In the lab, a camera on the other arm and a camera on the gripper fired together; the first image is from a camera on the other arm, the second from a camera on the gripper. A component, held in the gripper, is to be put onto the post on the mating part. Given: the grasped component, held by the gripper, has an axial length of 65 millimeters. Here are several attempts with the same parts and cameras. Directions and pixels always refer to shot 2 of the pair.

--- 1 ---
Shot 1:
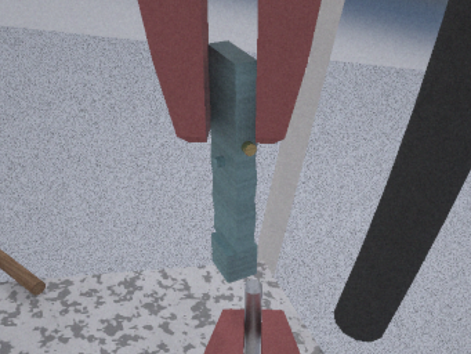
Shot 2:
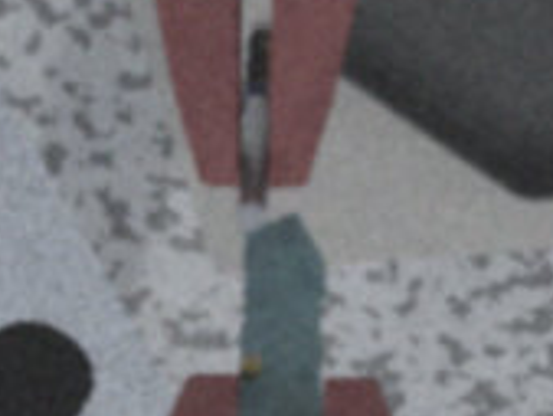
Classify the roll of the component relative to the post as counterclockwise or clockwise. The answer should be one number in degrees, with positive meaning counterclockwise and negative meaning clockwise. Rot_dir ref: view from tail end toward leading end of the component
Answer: 29

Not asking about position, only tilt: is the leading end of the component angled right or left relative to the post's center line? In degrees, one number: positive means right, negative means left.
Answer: 0

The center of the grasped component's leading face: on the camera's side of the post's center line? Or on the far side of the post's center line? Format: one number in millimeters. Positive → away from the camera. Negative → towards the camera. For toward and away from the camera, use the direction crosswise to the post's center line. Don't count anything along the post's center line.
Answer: 0.6

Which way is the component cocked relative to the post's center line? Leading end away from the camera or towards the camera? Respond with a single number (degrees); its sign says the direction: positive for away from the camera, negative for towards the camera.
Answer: 7

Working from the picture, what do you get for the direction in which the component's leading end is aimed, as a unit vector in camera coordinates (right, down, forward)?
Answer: [0.01, -0.51, 0.86]

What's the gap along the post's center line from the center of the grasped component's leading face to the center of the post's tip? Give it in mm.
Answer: 5.6 mm

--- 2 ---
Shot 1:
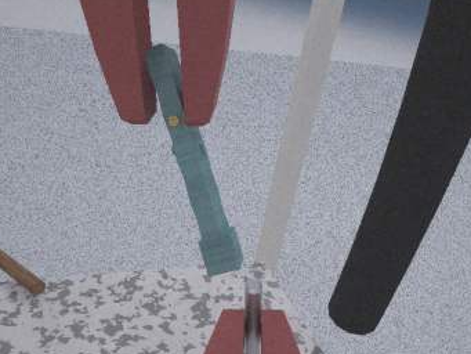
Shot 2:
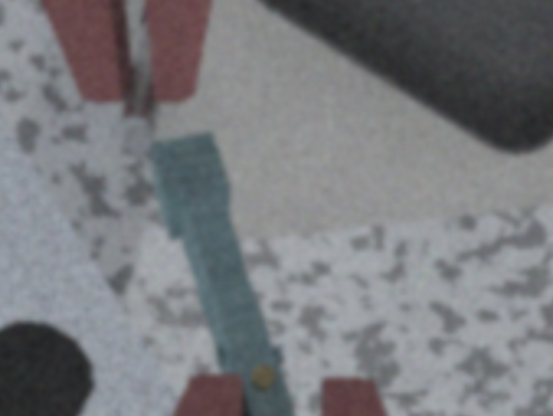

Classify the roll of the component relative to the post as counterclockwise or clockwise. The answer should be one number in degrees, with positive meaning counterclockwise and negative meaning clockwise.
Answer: -2

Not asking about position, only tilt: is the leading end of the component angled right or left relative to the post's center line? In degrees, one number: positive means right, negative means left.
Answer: -21

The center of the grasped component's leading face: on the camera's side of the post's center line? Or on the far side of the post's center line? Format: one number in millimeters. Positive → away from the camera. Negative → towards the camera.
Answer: -2.0

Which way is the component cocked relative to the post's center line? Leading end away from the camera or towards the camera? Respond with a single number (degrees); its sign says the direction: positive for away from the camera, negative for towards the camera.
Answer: -16

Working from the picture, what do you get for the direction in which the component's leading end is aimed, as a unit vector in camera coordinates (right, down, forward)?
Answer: [-0.29, -0.80, 0.52]

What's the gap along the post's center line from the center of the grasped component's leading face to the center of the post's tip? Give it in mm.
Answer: 6.0 mm

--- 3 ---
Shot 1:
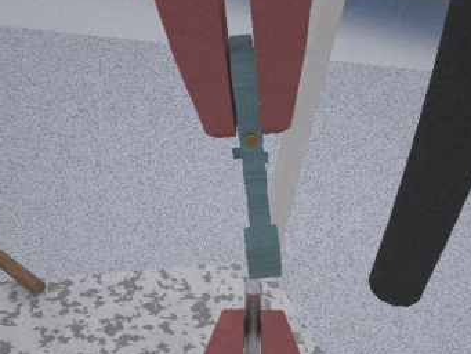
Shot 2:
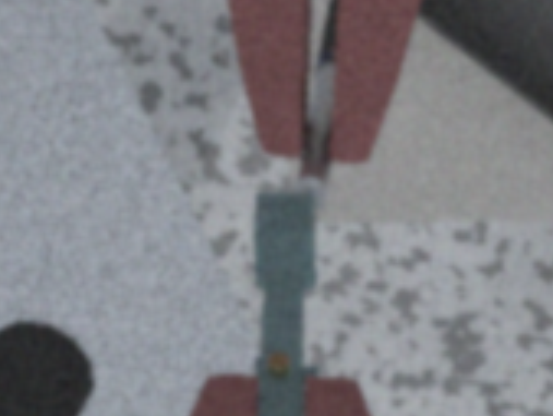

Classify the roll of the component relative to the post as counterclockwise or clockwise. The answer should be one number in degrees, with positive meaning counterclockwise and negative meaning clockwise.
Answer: 3

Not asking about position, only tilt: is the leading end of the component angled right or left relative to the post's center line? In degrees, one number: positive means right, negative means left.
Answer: -6

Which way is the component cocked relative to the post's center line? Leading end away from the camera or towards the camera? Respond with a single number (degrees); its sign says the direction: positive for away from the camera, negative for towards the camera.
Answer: 4

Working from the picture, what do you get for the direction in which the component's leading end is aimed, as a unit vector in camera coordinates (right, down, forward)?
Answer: [0.01, -0.61, 0.79]

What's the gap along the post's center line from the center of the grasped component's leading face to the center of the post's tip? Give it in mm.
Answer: 7.0 mm
